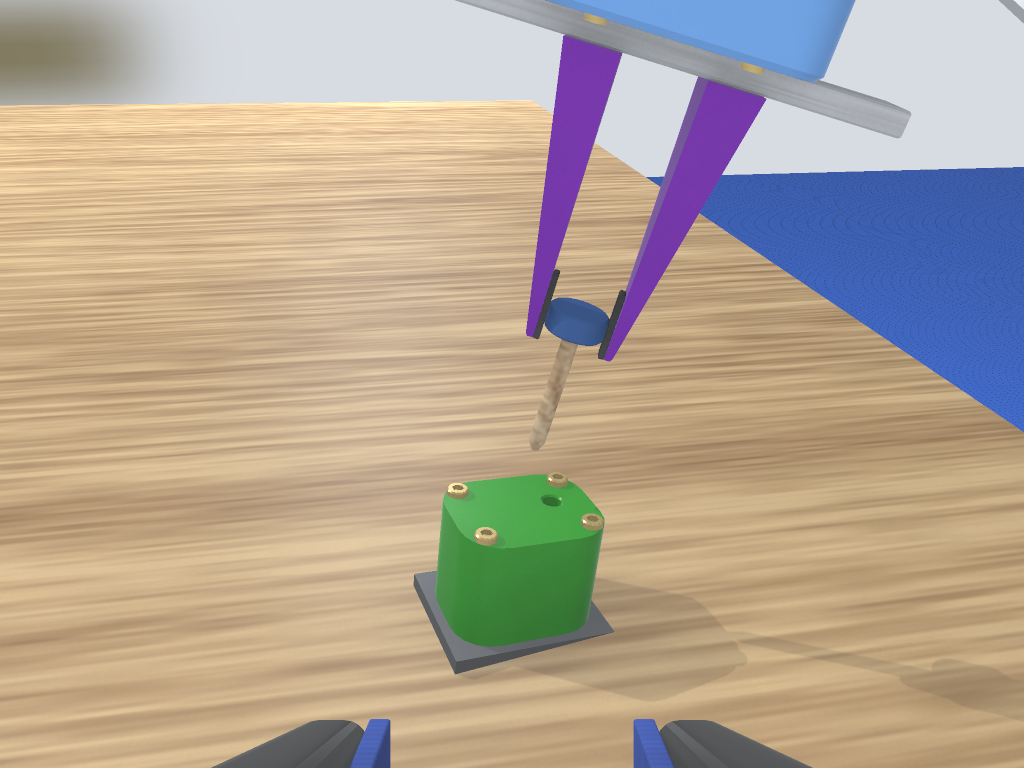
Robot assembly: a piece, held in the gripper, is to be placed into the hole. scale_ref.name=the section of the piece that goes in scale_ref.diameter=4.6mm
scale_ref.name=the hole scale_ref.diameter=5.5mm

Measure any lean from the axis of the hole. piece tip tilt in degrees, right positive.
-10

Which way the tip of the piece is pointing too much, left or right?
It points too much to the left.

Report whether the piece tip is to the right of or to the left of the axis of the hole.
Left

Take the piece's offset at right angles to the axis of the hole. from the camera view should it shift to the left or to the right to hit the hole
to the right

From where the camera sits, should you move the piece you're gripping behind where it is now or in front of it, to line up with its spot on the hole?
In front

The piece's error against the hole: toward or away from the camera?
Away

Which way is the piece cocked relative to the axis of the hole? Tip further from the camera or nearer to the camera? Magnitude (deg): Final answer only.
1 degree further

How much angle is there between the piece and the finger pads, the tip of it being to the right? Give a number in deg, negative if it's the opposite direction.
0
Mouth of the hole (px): [552, 500]
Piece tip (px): [534, 448]
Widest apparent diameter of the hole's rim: 19 px
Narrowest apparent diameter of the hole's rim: 10 px
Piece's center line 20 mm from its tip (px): [554, 387]
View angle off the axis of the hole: 59 degrees
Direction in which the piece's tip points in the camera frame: [-0.27, 0.87, 0.42]
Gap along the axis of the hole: 13.9 mm
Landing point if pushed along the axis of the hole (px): [528, 491]
